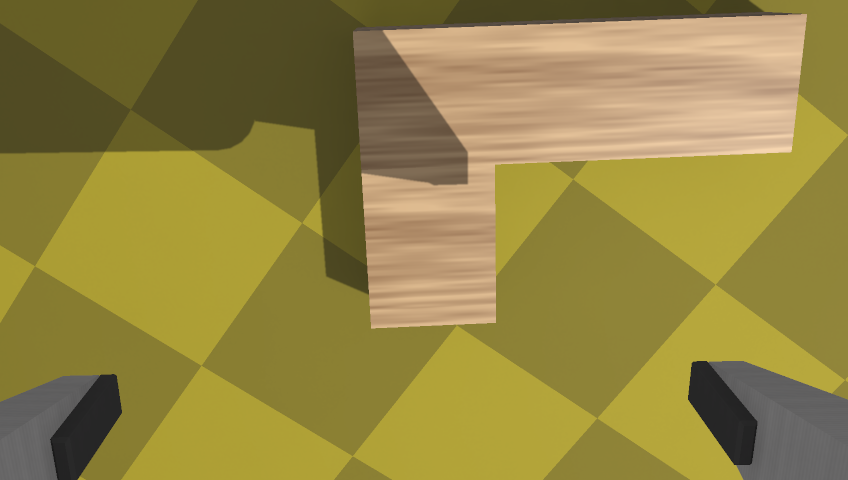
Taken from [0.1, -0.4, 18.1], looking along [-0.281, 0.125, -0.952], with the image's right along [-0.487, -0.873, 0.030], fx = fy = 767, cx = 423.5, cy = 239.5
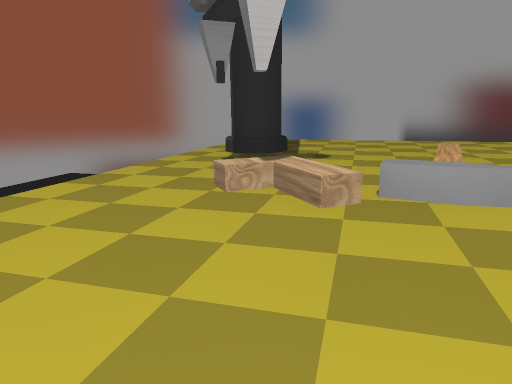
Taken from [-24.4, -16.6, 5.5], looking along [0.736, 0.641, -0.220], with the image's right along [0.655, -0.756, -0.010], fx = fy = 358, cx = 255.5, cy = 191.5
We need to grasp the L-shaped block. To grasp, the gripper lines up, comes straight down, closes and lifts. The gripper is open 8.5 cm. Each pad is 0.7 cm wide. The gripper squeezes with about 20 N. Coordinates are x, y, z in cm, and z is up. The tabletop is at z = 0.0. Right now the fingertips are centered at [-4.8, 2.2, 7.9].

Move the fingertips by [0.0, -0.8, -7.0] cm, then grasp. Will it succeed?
Yes.

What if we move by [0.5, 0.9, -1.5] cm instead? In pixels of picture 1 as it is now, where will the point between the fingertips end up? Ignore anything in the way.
[346, 343]

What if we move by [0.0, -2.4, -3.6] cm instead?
[516, 236]

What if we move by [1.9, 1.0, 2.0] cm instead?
[256, 386]

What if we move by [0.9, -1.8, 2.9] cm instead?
[513, 375]

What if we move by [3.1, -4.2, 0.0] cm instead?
[565, 59]
